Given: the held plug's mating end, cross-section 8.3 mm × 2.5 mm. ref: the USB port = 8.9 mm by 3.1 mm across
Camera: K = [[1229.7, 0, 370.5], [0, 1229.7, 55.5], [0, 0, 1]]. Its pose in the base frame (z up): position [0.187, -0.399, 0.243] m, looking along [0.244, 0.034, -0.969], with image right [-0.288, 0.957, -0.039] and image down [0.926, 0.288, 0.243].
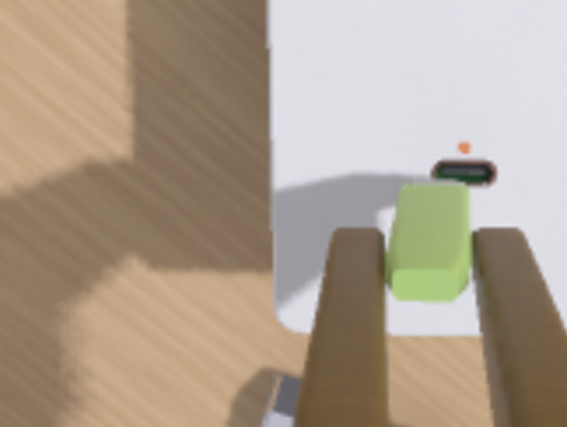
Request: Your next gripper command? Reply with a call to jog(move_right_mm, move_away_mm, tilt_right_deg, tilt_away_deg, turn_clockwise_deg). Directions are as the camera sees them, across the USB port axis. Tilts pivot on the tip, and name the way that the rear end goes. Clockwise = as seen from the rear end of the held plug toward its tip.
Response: jog(4.4, 0.6, 2, 6, 0)
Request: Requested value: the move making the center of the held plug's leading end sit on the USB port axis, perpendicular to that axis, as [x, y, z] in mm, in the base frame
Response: [-1.1, 4.3, 0.0]
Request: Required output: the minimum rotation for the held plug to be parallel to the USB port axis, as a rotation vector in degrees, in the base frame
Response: [-4, 4, 0]
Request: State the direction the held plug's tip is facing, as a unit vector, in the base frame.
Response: [0.08, 0.07, -0.99]
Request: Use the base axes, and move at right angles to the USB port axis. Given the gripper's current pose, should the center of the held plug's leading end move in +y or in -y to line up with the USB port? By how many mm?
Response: +y, 4.3 mm
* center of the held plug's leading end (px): x=436, y=188
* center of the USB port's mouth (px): x=464, y=173
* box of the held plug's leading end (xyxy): [409, 179, 463, 196]
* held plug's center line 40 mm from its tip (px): x=426, y=274
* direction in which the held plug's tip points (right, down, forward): [0.08, -0.15, 0.99]
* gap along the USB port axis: 7.3 mm
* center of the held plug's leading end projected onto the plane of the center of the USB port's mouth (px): x=436, y=171
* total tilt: 6 degrees
